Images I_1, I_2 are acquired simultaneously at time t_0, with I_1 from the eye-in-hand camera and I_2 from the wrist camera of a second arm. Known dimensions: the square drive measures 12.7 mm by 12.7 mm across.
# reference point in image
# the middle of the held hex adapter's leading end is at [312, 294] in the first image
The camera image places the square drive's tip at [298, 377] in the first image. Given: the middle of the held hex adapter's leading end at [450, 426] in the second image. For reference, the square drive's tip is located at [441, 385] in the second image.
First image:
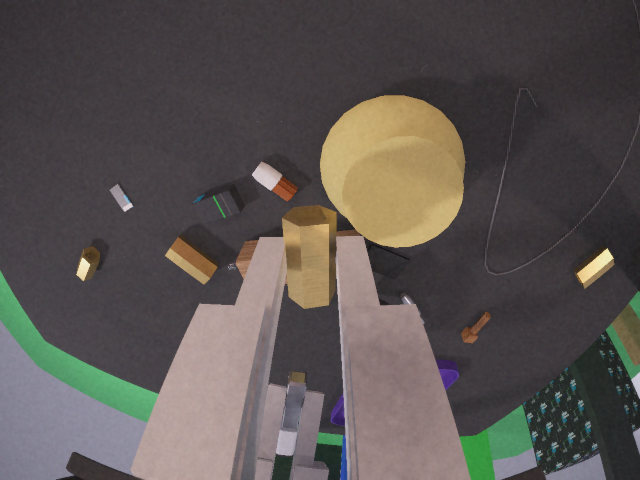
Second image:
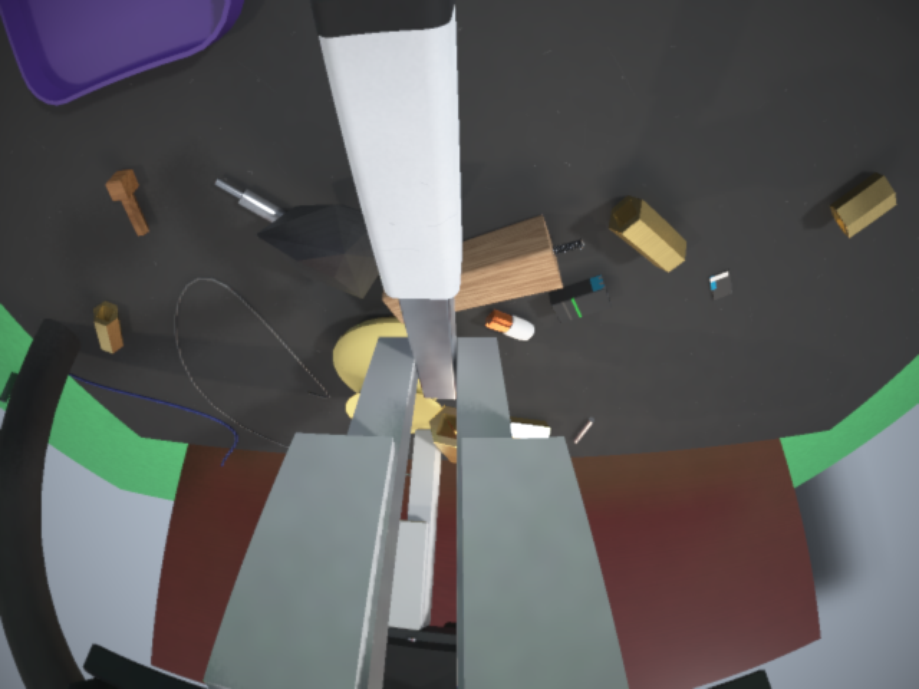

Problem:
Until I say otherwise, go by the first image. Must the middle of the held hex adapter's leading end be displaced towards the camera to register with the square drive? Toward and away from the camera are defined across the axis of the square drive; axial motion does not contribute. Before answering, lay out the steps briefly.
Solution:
The first image: leading end at [312, 294], square drive at [298, 377]
The second image: leading end at [450, 426], square drive at [441, 385]
Let g be the gap along the axis, d the offset away from the first image's camera, and s the offset to the right in the first image
s ≈ -0.7 mm
In the first image it looks 44.8 mm out along the axis: 0.58 g + 0.81 d = 44.8
In the second image it looks 22.7 mm out along the axis: 0.39 g - 0.91 d - 0.11 s = 22.7
Solving: g = 70.0 mm, d = 5.2 mm
Final answer: Yes

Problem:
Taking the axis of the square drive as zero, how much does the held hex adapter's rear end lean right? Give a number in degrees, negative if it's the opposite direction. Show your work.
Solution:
Leading end at [312, 294]
30 mm back along its center line: [310, 245]
If it were straight, that would be at [321, 245]
The difference has a component of 10.3 px left
At about 2.07 px/mm, that's 10.3 / 2.07 = 5.0 mm
Its rear end leans asin(5.0 / 30) = 10° that way, so its leading end points right
Final answer: -10

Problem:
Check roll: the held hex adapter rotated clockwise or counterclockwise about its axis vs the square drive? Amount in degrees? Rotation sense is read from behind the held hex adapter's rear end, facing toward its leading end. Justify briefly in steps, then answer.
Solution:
Across its leading end, its midline runs from [290, 297] to [334, 290]
Matched to the square drive, that would run from [290, 294] to [334, 294]
So it's rolled about 13° counterclockwise
Final answer: 13 deg counterclockwise

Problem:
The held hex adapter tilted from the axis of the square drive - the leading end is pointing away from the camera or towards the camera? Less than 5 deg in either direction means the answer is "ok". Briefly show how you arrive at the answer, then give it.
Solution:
If it were straight, the held hex adapter would be seen about 52° from end-on
It's seen about 51° from end-on
Its rear end leans 52 - 51 = 1° towards the camera, so its leading end points away from the camera
Final answer: ok
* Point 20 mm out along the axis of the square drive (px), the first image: [301, 359]
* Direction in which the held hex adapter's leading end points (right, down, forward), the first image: [0.01, 0.88, 0.48]
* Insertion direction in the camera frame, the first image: [-0.15, 0.87, 0.47]
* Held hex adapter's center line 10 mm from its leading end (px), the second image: [453, 431]
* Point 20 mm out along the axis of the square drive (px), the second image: [444, 403]
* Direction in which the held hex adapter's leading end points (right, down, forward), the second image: [-0.19, -0.48, -0.86]
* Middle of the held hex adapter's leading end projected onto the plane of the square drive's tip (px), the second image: [442, 373]
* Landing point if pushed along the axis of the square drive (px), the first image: [298, 371]

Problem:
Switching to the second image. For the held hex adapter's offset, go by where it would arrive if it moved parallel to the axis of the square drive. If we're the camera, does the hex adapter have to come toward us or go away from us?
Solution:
toward us

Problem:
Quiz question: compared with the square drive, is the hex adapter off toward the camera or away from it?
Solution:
Away from it
